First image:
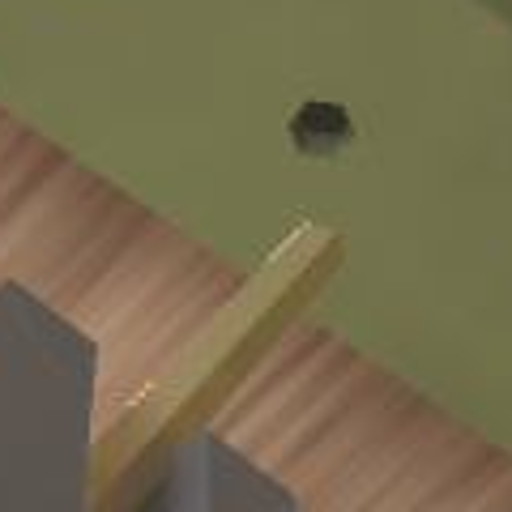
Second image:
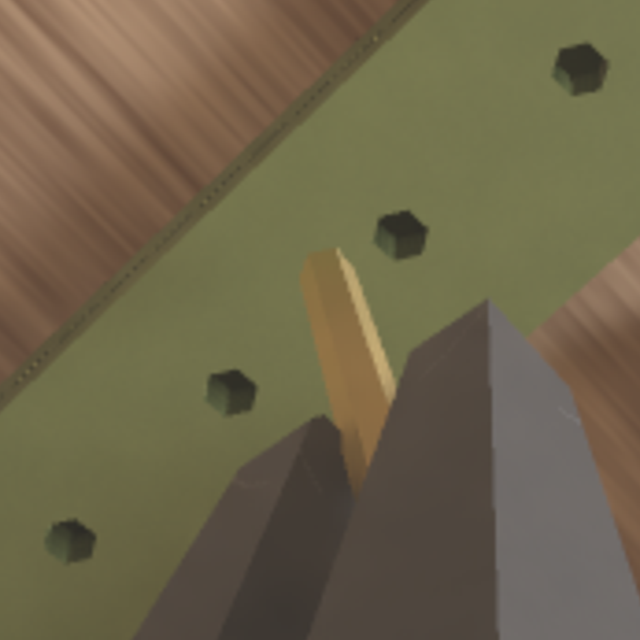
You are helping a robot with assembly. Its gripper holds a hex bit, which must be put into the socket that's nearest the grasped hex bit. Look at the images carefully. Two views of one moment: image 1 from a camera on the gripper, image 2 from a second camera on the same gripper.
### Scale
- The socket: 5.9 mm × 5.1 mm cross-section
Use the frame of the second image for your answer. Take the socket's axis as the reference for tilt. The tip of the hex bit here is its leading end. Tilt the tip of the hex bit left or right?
Right

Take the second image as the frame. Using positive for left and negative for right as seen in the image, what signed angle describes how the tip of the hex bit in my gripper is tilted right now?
8°

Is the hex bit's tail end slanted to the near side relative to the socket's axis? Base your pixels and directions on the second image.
yes

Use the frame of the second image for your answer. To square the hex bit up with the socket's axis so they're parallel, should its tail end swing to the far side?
yes

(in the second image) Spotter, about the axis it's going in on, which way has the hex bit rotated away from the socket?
Clockwise

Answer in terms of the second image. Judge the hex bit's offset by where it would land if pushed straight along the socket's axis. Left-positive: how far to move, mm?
-6.6 mm

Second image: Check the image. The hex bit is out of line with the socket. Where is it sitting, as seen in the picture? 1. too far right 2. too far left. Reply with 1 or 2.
2

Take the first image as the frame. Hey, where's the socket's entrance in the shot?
(321, 130)

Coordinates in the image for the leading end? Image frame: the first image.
(316, 250)

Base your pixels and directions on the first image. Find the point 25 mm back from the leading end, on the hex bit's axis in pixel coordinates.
(227, 349)

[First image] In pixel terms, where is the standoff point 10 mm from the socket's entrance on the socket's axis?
(313, 176)

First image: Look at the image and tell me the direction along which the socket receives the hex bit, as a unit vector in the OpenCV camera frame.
[0.06, -0.37, 0.93]

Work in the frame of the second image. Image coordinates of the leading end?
(325, 272)

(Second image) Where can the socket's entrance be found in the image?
(400, 235)

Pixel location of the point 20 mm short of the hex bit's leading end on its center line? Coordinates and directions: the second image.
(345, 335)

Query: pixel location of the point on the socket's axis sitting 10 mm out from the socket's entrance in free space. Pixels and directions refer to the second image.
(395, 278)

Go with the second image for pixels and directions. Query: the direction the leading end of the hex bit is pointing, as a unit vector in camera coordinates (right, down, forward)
[-0.23, -0.20, 0.95]

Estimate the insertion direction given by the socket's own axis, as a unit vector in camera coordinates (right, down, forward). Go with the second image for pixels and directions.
[-0.05, -0.36, 0.93]

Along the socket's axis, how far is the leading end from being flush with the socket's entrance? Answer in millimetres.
10.1 mm

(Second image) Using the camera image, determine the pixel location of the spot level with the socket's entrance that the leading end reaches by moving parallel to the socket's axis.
(334, 228)

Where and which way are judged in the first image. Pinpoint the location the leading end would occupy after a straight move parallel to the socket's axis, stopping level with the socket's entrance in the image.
(324, 200)
